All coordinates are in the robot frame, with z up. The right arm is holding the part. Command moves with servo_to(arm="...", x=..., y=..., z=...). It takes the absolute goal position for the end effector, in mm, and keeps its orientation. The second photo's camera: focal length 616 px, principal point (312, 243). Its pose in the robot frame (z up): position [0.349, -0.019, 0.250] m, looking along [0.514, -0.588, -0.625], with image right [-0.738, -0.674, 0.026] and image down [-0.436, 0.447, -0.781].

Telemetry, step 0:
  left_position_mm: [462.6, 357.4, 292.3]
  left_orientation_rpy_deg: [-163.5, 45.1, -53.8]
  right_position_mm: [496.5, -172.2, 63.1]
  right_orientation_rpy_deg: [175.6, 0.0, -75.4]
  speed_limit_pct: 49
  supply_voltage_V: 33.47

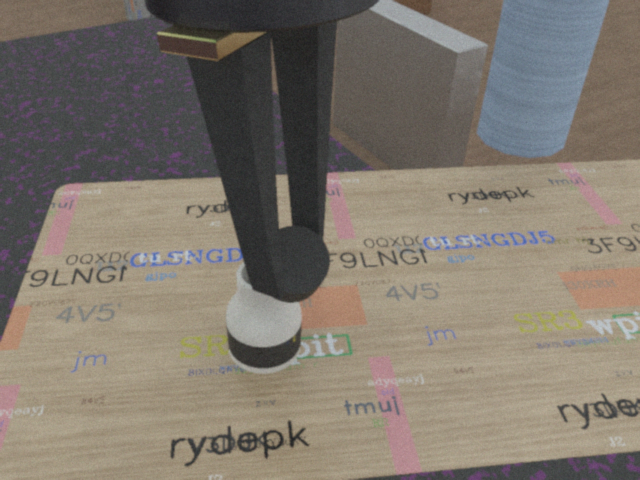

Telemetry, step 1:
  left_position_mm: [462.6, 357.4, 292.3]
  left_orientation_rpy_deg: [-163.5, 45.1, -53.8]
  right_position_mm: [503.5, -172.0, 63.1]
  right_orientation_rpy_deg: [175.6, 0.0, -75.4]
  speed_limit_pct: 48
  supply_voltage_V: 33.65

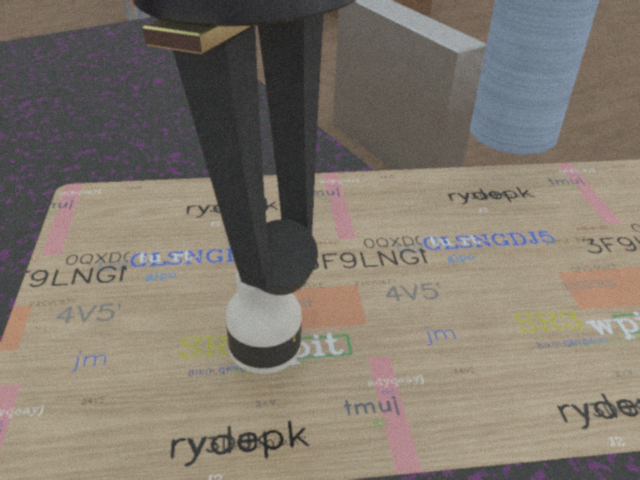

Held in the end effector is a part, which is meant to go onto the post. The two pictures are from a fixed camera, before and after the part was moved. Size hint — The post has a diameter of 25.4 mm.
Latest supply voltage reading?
33.65 V

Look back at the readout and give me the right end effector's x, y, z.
[503.5, -172.0, 63.1]

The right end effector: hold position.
servo_to(arm="right", x=503.5, y=-172.0, z=63.1)
